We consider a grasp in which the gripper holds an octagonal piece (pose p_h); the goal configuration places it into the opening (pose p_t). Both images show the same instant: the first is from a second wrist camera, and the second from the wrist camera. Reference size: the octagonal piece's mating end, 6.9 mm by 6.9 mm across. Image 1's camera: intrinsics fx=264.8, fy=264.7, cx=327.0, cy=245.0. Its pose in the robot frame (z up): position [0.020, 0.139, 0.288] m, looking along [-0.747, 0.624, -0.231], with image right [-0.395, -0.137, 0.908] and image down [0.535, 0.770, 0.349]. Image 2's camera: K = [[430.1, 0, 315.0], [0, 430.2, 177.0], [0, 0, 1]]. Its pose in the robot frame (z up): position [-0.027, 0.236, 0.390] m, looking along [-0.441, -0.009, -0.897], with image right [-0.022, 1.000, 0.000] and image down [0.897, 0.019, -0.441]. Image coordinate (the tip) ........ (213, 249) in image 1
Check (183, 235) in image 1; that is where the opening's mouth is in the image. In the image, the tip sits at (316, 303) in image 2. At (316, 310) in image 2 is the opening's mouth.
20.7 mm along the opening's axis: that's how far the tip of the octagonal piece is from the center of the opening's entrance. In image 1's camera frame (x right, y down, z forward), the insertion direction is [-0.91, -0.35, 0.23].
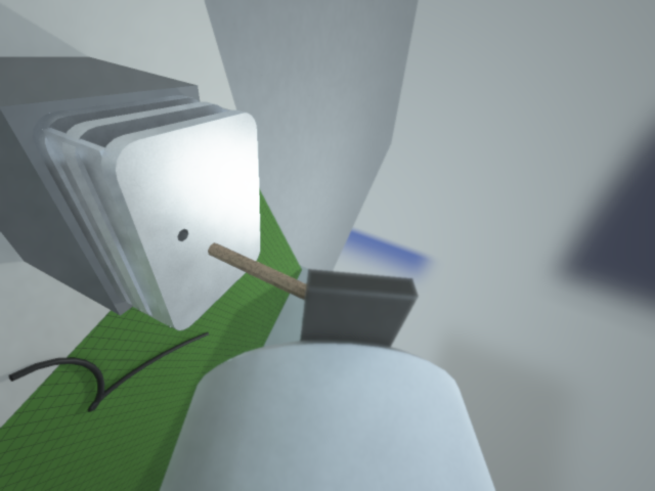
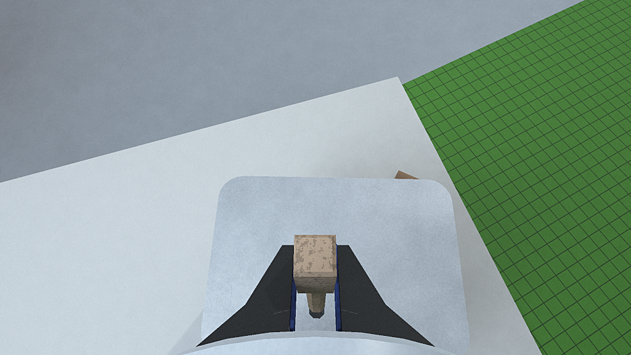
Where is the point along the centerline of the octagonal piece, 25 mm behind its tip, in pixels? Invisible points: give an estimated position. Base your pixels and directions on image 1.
(252, 267)
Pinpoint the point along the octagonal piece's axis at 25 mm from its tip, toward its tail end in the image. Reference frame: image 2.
(316, 294)
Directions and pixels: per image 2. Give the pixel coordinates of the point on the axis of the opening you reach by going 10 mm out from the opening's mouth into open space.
(316, 306)
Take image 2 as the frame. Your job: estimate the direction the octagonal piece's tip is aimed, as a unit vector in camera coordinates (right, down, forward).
[0.01, 0.41, 0.91]
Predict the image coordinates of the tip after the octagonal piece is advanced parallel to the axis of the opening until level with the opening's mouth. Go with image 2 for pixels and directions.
(316, 311)
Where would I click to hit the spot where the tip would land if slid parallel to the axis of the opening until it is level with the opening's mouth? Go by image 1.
(182, 235)
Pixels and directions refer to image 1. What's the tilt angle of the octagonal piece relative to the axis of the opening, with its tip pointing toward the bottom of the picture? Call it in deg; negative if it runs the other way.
-1
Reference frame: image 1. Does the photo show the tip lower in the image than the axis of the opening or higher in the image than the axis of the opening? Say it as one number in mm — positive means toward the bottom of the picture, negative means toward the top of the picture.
+0.4
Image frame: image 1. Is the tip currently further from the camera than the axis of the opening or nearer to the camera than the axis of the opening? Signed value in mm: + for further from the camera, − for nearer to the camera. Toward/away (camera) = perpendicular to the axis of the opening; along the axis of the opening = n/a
-0.5
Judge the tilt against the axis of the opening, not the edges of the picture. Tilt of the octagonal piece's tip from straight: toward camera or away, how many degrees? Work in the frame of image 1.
Away, 2°
